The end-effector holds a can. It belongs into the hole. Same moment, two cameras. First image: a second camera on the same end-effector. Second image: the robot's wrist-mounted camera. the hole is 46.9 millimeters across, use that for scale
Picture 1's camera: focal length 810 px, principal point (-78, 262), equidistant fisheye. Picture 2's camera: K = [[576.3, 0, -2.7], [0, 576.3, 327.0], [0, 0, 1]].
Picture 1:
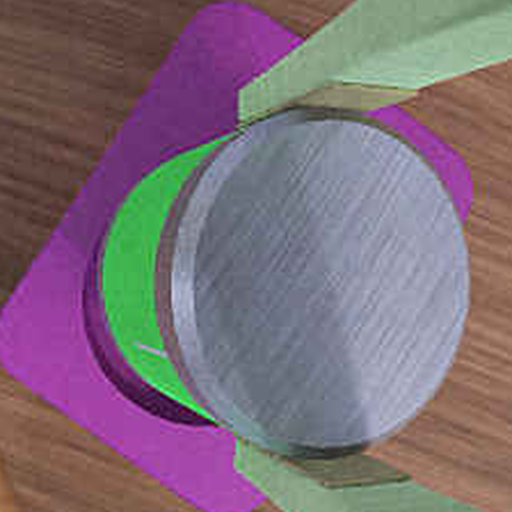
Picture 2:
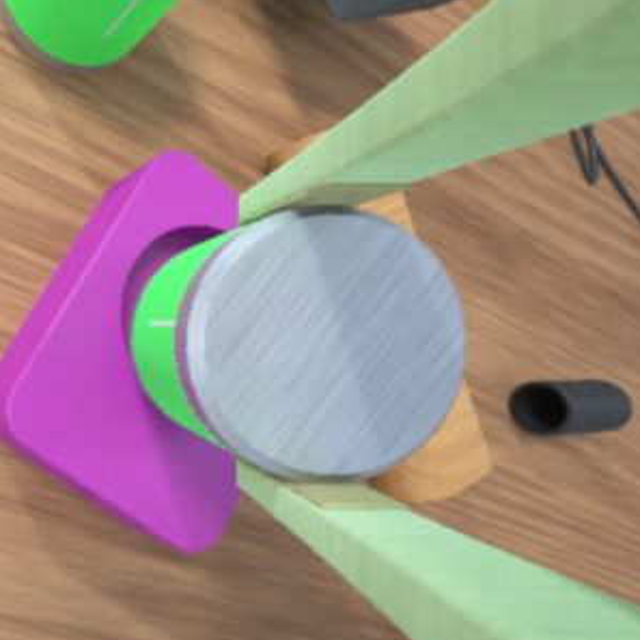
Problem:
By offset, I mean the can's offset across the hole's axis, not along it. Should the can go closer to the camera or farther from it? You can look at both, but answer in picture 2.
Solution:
Farther
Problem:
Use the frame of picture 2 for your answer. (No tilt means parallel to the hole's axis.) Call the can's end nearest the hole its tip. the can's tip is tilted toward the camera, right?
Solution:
no
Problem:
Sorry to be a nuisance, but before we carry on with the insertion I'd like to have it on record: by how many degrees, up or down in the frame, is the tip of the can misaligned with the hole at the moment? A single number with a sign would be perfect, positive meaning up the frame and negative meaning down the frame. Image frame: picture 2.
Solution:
+2.7°
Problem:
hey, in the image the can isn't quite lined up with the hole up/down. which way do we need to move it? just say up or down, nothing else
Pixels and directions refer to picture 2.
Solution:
up
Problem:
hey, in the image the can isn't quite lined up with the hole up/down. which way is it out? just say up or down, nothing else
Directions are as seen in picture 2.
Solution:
down
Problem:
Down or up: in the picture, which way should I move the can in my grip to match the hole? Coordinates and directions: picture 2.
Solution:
up
